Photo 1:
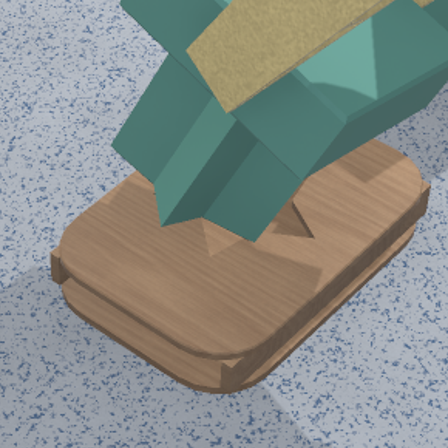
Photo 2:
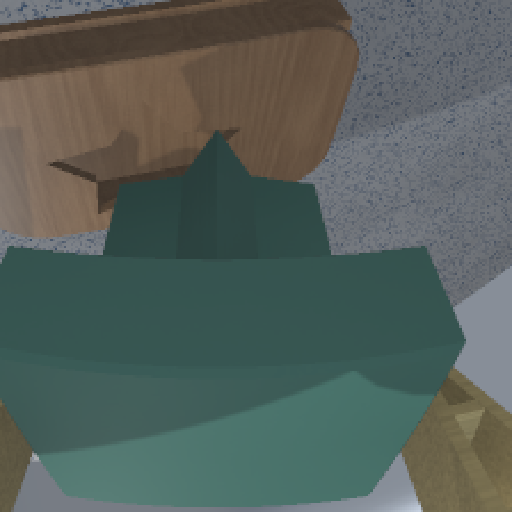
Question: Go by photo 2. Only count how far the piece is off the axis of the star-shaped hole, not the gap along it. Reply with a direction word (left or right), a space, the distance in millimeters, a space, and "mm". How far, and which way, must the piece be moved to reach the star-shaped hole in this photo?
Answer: left 12.2 mm
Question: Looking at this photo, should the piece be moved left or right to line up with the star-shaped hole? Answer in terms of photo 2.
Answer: It should be moved left.
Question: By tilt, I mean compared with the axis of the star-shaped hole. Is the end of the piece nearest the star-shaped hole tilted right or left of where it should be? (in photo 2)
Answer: right
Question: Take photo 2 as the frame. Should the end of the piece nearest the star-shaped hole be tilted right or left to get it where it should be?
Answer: left
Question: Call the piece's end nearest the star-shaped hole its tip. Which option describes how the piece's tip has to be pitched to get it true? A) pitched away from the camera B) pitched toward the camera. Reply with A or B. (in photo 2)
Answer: B
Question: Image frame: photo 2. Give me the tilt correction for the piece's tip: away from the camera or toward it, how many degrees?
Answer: Toward the camera, 23°
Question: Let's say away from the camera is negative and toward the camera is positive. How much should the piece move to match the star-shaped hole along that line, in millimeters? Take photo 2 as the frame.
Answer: +8.8 mm
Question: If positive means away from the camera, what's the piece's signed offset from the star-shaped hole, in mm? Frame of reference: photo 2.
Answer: +8.8 mm
